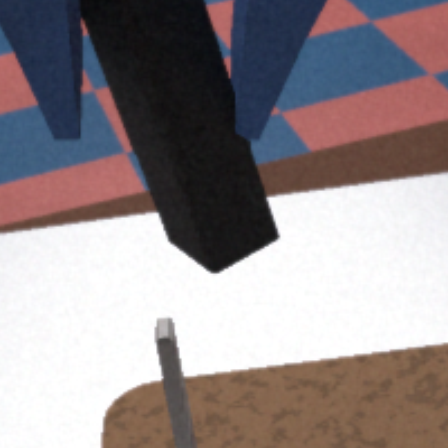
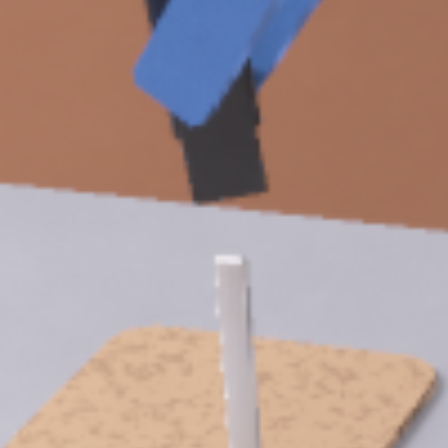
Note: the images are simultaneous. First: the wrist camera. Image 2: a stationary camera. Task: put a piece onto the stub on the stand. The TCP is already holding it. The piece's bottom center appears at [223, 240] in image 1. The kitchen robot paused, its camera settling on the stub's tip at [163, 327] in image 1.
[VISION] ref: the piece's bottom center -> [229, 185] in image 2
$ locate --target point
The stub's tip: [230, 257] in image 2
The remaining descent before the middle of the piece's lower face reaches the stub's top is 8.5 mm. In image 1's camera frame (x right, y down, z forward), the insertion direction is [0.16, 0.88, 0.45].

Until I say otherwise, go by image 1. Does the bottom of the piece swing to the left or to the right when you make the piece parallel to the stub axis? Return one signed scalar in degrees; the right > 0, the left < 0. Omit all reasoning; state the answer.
-9

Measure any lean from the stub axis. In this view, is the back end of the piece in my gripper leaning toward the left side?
Yes

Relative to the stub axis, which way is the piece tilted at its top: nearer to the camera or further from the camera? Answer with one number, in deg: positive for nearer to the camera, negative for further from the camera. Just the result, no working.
-3

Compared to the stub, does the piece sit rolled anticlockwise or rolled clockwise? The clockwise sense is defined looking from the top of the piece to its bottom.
Anticlockwise

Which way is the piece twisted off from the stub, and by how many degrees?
Counterclockwise, 27°

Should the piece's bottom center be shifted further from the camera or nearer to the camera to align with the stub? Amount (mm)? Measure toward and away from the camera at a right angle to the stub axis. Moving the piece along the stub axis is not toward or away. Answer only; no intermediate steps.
2.5 mm nearer

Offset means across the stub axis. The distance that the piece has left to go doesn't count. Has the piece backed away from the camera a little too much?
Yes

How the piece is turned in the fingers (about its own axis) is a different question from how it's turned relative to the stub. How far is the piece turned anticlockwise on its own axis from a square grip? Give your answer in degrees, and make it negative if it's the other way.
26
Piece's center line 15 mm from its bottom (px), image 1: [183, 126]
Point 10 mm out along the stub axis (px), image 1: [149, 253]
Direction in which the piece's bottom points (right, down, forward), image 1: [0.31, 0.86, 0.40]
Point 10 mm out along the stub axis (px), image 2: [226, 199]
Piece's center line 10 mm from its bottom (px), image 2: [218, 132]
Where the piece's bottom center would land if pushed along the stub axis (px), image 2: [232, 233]
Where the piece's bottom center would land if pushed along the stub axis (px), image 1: [233, 302]
